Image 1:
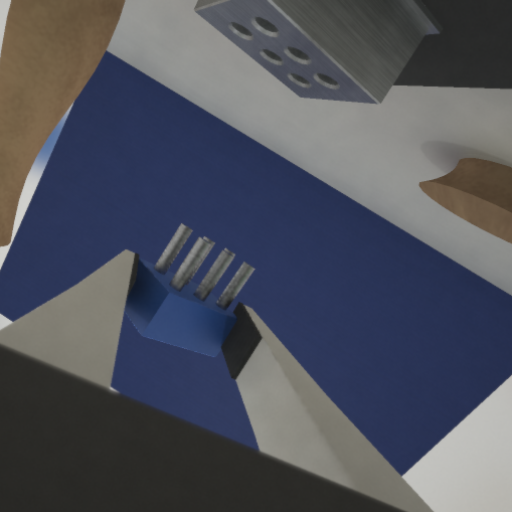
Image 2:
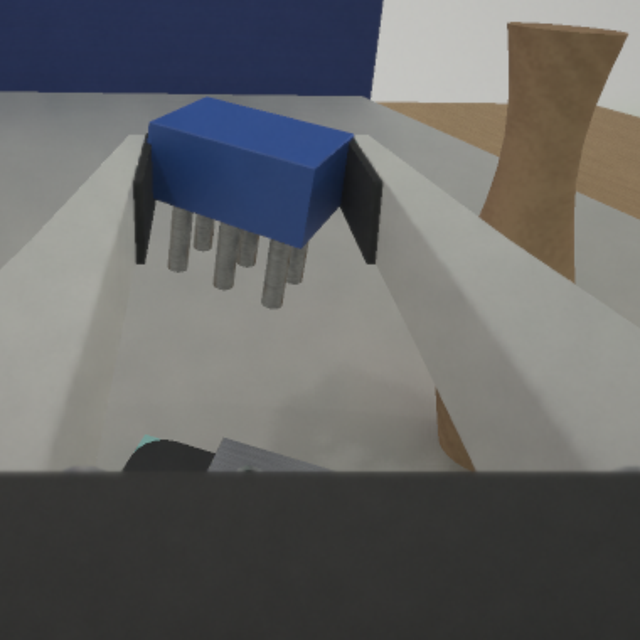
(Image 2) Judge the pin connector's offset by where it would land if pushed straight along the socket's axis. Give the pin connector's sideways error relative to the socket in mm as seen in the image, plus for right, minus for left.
-17.4 mm

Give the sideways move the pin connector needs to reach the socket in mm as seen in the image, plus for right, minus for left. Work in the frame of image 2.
+17.4 mm

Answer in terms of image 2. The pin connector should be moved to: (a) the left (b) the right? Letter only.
b

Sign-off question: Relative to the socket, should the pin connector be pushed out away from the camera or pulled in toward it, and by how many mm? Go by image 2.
In toward the camera, 14.1 mm

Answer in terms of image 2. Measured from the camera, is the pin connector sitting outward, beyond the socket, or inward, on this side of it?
Outward

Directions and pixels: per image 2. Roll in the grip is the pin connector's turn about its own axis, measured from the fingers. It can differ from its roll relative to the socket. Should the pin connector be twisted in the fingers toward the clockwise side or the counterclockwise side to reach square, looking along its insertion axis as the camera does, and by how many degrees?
the counterclockwise side, 29 degrees

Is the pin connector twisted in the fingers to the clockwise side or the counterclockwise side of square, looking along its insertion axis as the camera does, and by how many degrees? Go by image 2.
the clockwise side, 29 degrees

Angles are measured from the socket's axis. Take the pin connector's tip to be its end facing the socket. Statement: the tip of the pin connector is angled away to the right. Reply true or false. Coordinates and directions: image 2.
false

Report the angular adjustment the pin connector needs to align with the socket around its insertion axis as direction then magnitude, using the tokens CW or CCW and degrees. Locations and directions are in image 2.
CCW 8

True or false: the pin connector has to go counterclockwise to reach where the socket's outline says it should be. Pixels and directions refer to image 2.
True.

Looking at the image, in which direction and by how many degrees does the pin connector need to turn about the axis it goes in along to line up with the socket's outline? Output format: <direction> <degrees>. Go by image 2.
counterclockwise 8
